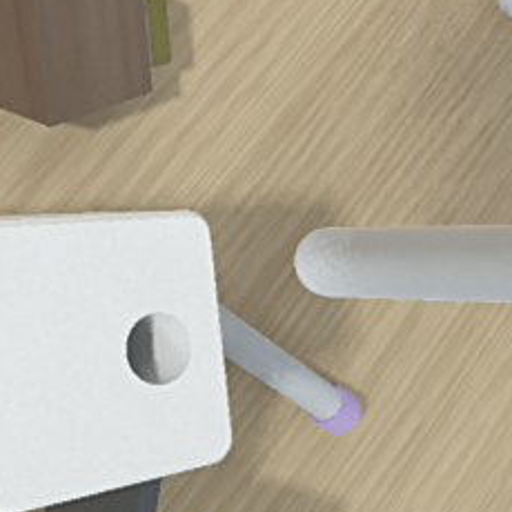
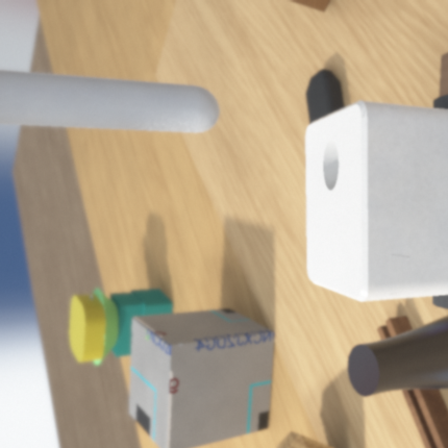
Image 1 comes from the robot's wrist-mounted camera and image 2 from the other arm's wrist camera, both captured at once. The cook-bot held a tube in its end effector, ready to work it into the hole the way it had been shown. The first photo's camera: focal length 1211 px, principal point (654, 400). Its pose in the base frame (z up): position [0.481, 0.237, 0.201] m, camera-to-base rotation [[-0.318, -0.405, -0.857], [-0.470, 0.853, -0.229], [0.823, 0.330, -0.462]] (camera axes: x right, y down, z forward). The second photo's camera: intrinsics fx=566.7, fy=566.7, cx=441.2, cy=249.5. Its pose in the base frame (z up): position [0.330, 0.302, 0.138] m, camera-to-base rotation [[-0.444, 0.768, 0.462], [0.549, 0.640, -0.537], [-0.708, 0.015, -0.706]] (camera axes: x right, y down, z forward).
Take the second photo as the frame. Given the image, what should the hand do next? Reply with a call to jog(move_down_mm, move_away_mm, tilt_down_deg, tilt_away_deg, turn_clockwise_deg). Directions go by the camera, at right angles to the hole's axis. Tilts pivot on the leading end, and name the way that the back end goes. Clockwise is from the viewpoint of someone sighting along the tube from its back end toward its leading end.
jog(8.5, -11.2, -1, 0, 0)
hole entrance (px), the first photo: (159, 348)
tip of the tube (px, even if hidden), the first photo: (308, 261)
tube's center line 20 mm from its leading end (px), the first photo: (425, 263)
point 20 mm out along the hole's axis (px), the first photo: (263, 357)
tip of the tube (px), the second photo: (219, 110)
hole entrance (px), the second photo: (330, 165)
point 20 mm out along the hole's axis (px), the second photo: (213, 160)
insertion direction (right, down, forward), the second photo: [0.87, -0.03, 0.49]
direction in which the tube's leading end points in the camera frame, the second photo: [0.87, -0.05, 0.48]
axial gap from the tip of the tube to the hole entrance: 17.5 mm
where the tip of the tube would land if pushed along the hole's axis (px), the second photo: (313, 118)
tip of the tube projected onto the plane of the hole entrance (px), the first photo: (218, 260)

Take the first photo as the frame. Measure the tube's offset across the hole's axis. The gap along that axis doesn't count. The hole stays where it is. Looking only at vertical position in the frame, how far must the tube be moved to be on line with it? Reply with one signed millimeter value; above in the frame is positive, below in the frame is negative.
-11.5 mm

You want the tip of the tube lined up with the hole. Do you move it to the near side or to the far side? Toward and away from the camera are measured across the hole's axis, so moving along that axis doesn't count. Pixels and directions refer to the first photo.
near side

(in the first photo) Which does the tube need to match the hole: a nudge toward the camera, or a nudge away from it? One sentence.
It needs a nudge toward the camera.
